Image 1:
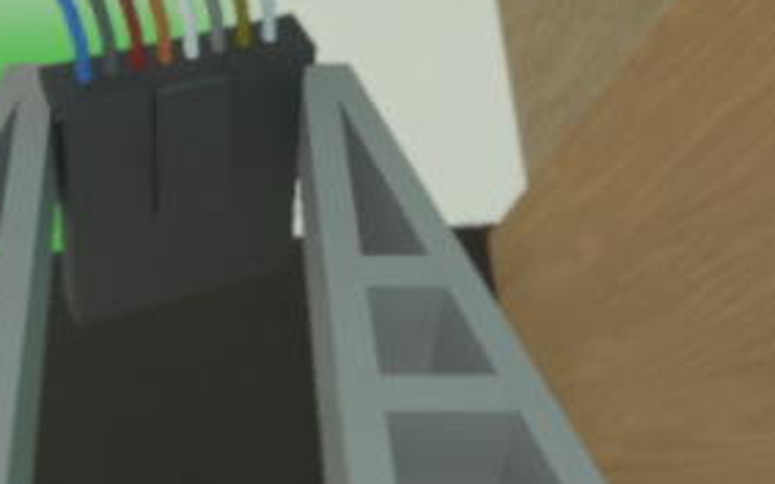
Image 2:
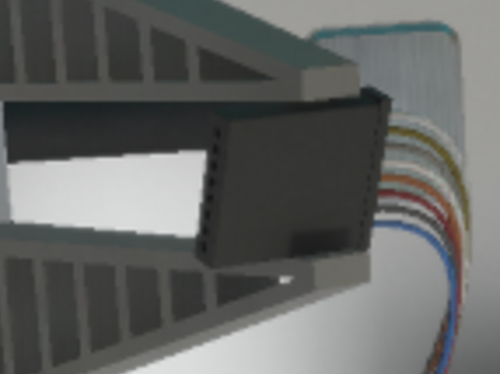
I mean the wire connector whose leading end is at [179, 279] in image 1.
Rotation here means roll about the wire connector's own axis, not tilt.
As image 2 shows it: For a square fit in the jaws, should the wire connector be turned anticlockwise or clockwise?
Anticlockwise
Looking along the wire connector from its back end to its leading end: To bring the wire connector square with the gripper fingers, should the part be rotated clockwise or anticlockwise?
Clockwise
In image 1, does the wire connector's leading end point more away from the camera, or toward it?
Away
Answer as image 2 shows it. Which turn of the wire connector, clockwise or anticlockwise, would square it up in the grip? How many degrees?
Anticlockwise, 19°
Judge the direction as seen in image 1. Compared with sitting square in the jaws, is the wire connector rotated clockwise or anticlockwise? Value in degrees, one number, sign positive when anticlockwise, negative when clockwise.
19
